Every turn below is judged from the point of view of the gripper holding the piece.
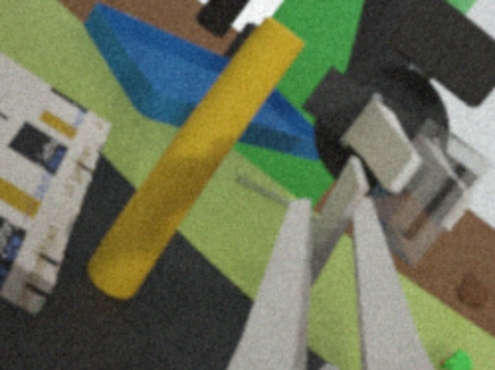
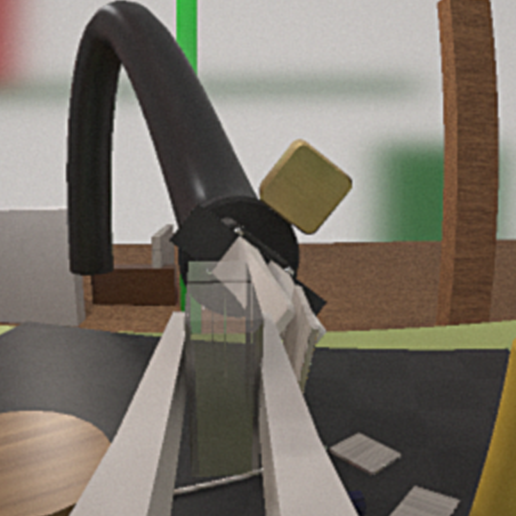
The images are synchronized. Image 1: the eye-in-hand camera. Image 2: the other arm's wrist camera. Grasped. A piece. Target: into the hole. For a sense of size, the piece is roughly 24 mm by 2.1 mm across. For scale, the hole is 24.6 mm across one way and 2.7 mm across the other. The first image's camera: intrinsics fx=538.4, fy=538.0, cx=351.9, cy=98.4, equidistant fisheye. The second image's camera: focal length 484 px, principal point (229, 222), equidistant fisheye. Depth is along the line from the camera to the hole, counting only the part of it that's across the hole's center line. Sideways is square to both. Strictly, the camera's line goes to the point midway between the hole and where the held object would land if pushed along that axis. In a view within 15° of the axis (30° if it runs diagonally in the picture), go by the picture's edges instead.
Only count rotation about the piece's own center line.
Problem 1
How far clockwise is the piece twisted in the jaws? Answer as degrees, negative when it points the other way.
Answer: 29.7
